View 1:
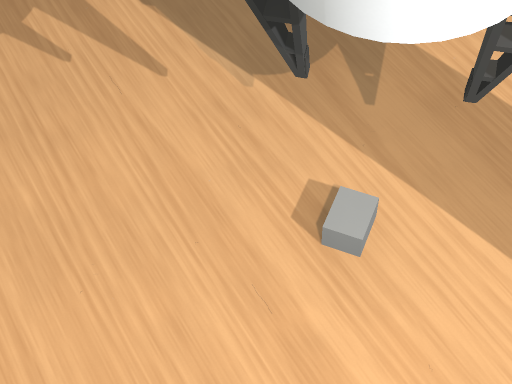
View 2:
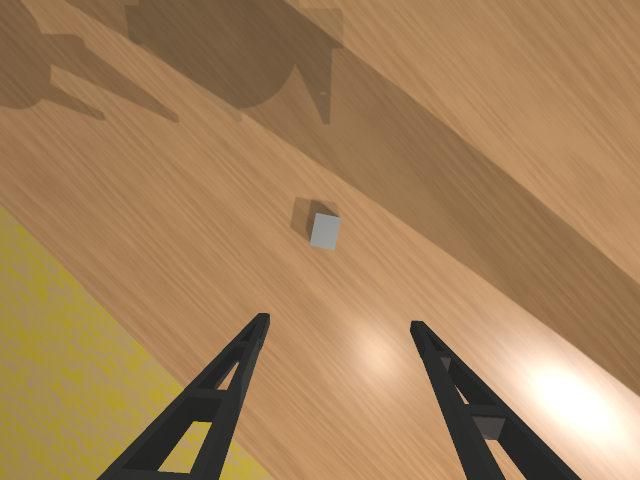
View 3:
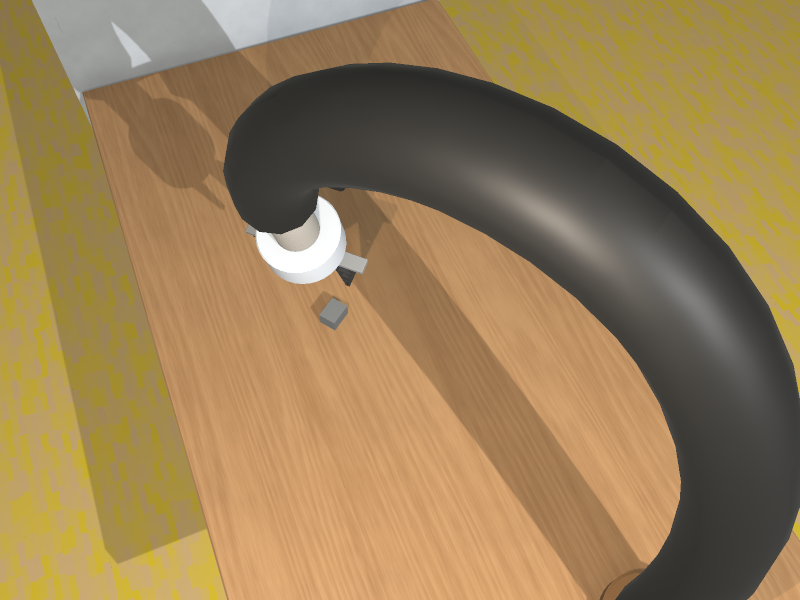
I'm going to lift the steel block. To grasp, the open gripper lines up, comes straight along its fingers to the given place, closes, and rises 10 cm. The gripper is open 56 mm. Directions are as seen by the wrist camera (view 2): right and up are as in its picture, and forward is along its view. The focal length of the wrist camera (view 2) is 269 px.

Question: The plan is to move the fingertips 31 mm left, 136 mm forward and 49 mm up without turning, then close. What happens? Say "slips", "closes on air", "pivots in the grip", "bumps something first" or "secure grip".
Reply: bumps something first

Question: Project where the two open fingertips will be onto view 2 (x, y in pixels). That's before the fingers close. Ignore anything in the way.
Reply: [263, 221] and [324, 223]

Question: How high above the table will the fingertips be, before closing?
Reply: 4 mm

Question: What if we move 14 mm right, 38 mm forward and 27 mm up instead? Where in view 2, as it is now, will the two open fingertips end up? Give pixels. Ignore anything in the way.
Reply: [308, 249] and [413, 253]

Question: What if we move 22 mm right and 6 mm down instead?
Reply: [324, 334] and [466, 341]
